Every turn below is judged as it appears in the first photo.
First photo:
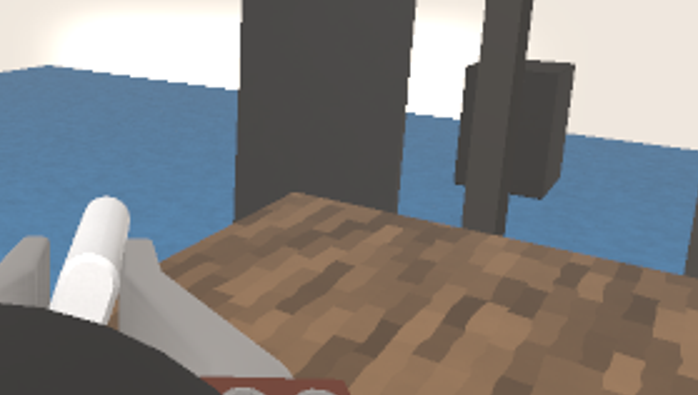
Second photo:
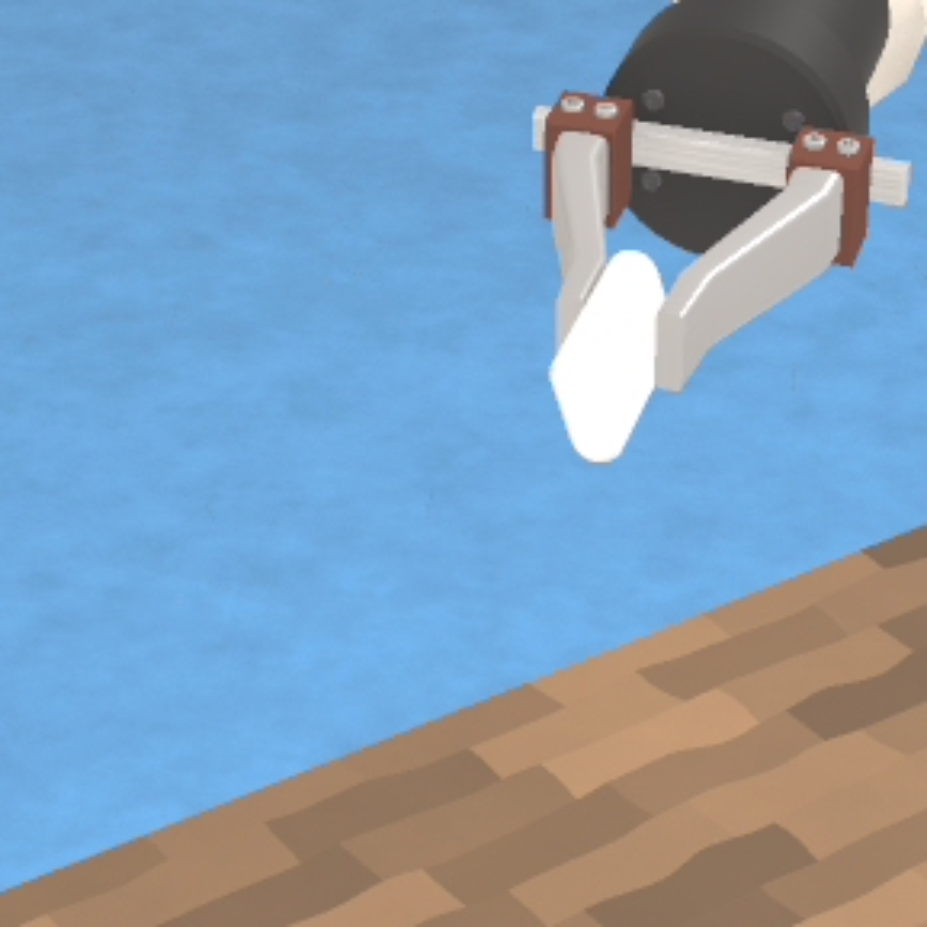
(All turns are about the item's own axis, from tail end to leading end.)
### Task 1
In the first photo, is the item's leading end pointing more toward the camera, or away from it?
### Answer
Away
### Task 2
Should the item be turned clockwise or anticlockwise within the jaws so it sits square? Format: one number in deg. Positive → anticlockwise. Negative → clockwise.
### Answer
18
